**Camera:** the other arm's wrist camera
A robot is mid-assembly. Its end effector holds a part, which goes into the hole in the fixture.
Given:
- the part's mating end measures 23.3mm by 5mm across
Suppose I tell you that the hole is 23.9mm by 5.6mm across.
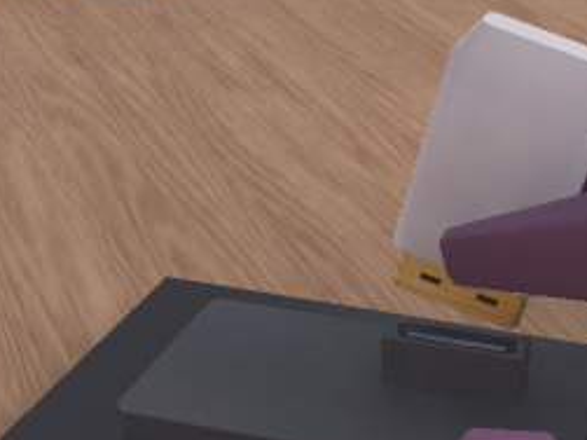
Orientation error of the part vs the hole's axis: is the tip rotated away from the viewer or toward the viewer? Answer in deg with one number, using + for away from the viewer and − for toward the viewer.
0
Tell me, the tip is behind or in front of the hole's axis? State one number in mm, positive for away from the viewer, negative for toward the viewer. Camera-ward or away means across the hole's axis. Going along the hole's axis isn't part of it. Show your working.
Tip at (455, 302), hole at (456, 337)
Gap along the axis ≈ 12.4 mm
Pushed straight in, it lands at (452, 362)
Its miss has a component of 25.2 px toward the viewer
Scale that way ≈ 2.89 px/mm
Offset = 25.2 / 2.89 = 8.7 mm
Final answer: -8.7
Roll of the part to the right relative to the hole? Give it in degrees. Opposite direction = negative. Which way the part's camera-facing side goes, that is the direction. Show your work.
Across its tip, its midline runs from (392, 278) to (518, 325)
Matched to the hole, that would run from (393, 277) to (517, 326)
So it's rolled about 2° to the right
Final answer: 2
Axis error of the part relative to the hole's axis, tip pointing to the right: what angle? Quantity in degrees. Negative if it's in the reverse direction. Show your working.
Tip at (455, 302)
30 mm back along its center line: (509, 147)
If it were straight, that would be at (462, 139)
The difference has a component of 46.9 px to the right
At about 6.18 px/mm, that's 46.9 / 6.18 = 7.6 mm
Its top leans asin(7.6 / 30) = 15° that way, so its tip points to the left
Final answer: -15
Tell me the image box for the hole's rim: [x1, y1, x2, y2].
[390, 320, 522, 355]
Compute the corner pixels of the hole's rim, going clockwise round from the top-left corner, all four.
(398, 320), (522, 340), (516, 355), (390, 335)
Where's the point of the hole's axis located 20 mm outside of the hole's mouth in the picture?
(461, 240)
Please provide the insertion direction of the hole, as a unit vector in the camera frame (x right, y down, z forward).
[-0.05, 0.88, 0.47]
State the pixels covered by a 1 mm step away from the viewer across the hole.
2.8
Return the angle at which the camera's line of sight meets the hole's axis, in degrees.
59
